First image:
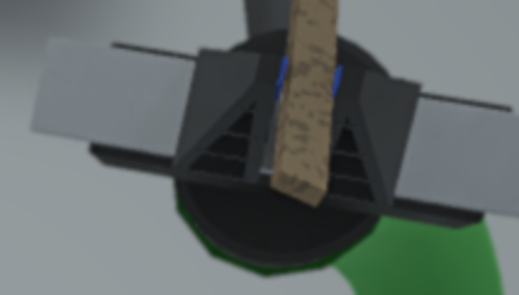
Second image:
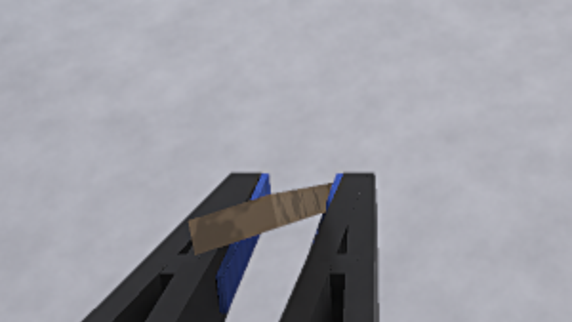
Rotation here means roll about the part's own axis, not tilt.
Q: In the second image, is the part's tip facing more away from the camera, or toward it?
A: Away
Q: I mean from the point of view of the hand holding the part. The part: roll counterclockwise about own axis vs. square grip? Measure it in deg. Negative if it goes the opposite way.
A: +17.6
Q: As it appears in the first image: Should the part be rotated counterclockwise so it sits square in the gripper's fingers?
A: Yes
